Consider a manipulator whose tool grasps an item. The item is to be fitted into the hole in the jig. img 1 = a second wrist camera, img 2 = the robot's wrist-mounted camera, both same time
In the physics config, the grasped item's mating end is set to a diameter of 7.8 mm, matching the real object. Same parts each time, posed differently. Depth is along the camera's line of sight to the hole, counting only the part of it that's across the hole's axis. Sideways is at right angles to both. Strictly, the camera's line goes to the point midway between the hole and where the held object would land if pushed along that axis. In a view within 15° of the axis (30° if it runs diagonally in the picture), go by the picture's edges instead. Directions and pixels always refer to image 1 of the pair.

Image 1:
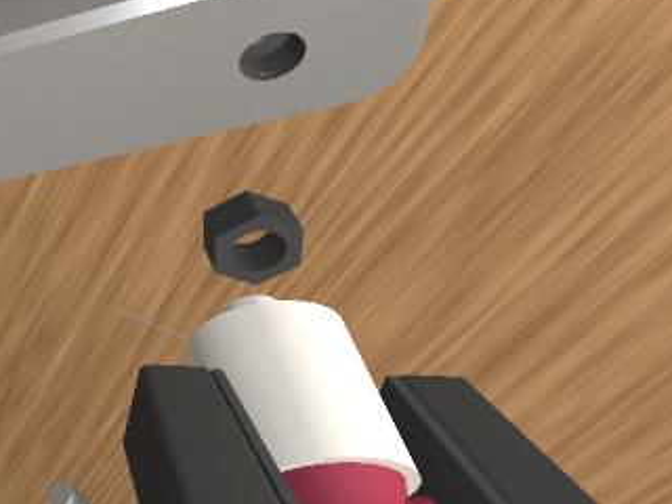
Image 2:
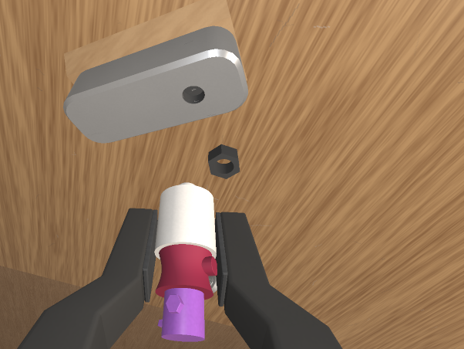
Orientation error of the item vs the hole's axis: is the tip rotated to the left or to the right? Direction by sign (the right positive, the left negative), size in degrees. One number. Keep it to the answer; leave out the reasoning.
0
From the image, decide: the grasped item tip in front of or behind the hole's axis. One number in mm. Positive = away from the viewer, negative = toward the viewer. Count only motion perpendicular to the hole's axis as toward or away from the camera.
22.0
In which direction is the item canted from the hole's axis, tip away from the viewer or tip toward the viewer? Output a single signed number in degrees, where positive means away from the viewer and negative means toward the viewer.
0
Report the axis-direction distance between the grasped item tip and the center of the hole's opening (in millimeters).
25.2 mm

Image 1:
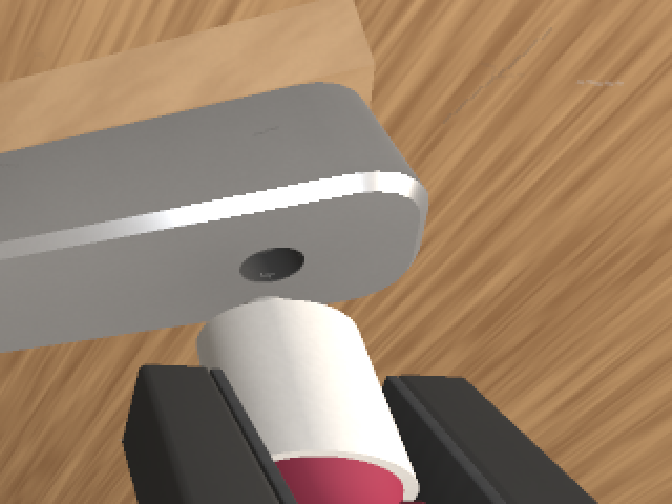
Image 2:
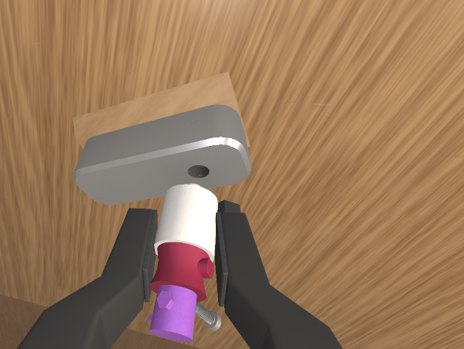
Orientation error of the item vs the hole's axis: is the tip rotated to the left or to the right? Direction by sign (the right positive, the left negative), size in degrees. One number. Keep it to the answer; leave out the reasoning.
5
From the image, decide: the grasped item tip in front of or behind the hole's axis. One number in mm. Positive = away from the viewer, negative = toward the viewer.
1.1
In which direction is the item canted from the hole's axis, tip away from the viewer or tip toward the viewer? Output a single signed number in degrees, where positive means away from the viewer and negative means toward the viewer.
5
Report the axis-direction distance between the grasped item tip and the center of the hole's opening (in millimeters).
6.4 mm

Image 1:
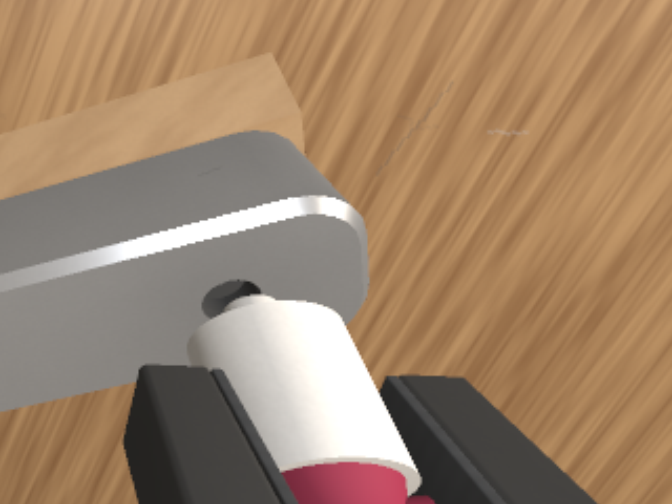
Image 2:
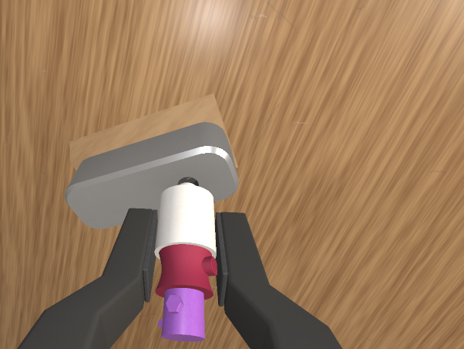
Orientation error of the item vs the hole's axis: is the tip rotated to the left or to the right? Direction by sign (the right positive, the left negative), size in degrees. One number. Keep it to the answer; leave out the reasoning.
9
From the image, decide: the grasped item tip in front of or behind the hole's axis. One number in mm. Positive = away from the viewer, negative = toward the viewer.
-3.3
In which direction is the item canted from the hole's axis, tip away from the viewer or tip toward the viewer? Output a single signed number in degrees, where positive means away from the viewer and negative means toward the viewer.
-10
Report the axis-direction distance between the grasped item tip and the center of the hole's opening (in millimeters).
5.4 mm

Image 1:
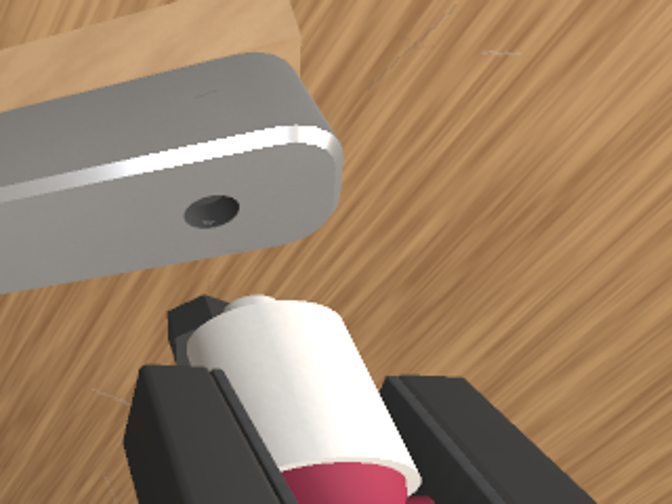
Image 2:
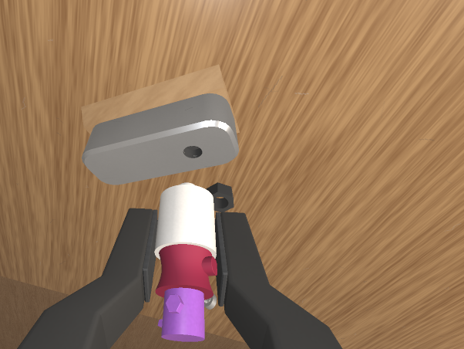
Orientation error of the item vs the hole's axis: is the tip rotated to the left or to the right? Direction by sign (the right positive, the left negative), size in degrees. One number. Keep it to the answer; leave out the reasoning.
0
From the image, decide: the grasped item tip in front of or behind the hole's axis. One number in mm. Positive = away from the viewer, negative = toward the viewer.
-4.3
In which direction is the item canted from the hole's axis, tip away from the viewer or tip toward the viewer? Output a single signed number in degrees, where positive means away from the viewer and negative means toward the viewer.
0
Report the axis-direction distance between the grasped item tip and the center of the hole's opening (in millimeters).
22.0 mm

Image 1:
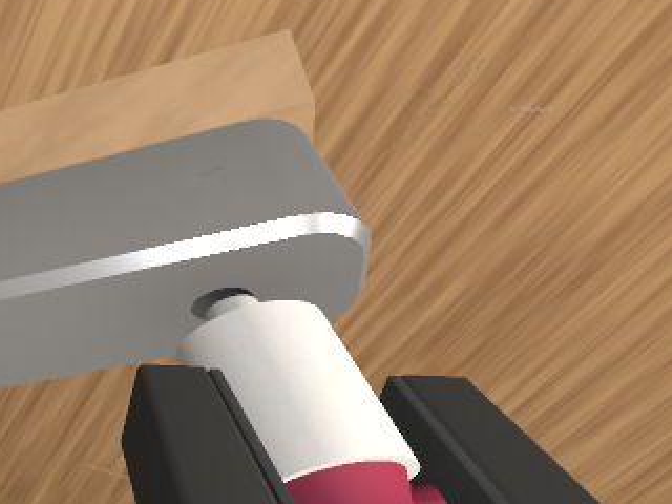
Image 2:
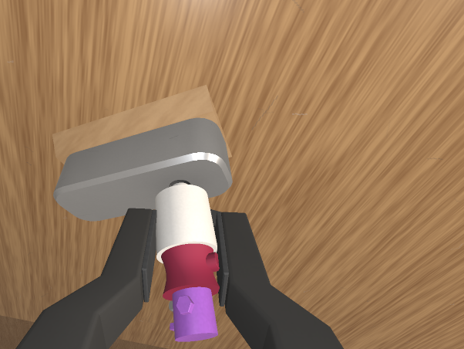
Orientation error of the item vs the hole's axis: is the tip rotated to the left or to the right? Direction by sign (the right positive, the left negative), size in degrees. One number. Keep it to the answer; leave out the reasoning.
-4
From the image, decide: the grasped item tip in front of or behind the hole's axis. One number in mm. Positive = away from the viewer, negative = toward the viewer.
-1.6
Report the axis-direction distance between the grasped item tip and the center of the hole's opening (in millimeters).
2.0 mm

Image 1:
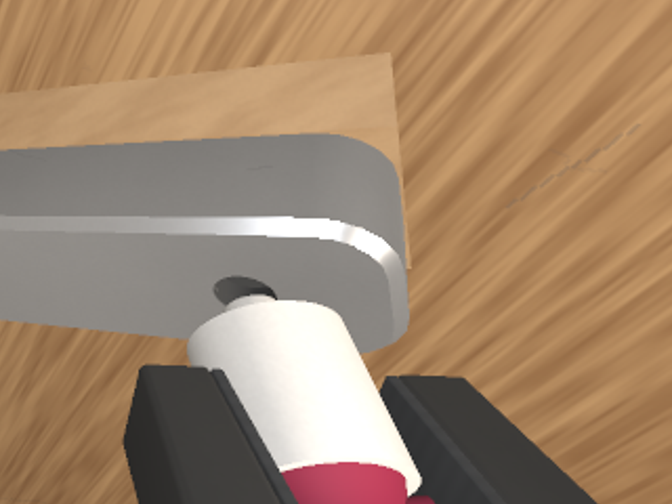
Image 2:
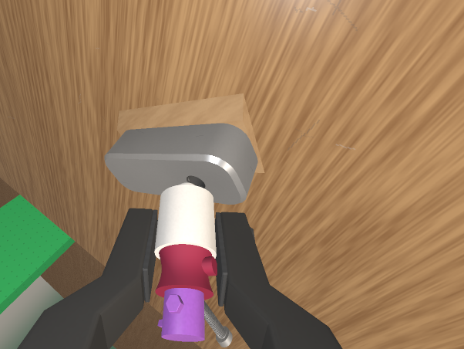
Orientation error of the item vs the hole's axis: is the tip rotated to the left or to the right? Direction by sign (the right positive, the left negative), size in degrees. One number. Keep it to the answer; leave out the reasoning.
-23
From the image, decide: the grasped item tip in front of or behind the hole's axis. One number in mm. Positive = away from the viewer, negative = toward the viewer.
-6.6
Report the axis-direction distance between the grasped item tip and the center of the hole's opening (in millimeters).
7.5 mm
